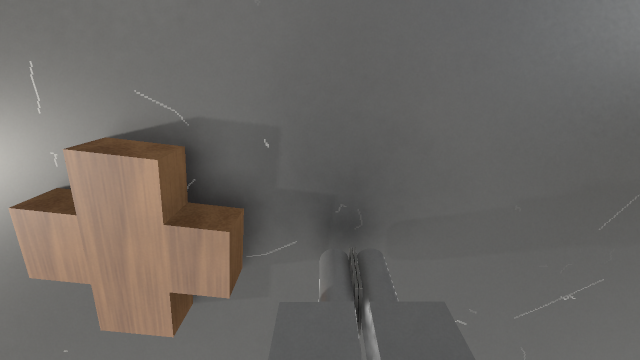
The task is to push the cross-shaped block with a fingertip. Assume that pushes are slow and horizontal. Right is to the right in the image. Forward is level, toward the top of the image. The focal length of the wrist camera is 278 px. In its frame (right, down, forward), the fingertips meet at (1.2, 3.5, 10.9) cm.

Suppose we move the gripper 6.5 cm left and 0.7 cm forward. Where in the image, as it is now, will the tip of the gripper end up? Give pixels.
(183, 251)

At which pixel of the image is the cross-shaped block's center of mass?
(141, 241)

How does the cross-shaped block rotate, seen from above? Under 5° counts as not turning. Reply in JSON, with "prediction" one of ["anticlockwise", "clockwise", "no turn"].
{"prediction": "no turn"}
